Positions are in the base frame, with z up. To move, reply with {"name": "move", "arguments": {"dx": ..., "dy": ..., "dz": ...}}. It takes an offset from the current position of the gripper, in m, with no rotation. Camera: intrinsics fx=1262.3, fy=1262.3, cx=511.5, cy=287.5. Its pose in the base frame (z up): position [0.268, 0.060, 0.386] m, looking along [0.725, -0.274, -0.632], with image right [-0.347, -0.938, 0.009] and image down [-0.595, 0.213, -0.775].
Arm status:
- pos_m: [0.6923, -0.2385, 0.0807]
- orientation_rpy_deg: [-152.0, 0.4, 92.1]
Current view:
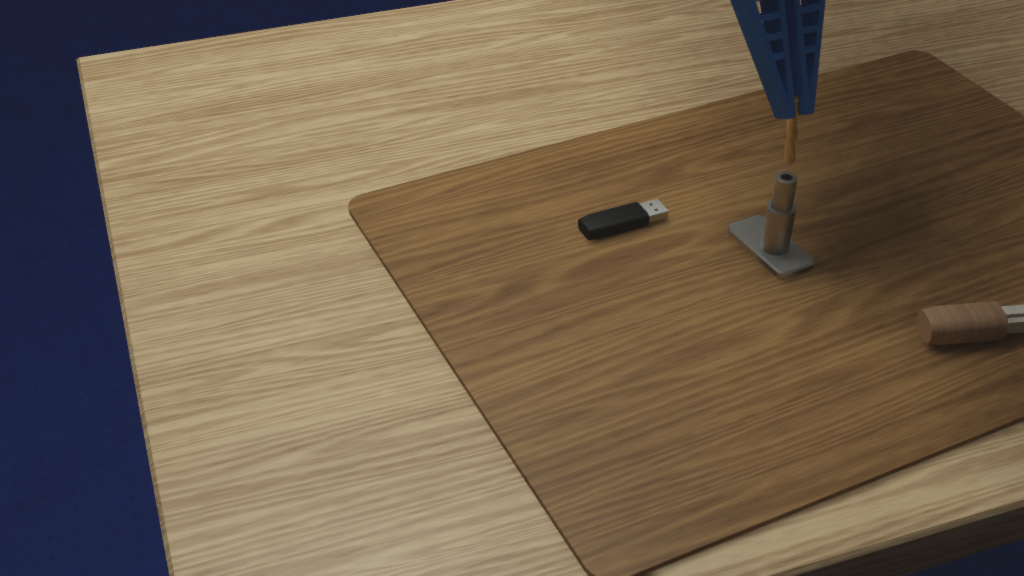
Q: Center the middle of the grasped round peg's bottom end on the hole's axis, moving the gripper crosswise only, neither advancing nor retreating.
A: {"name": "move", "arguments": {"dx": 0.0005, "dy": -0.0004, "dz": 0.0000}}
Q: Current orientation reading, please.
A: [-152.0, 0.4, 92.1]
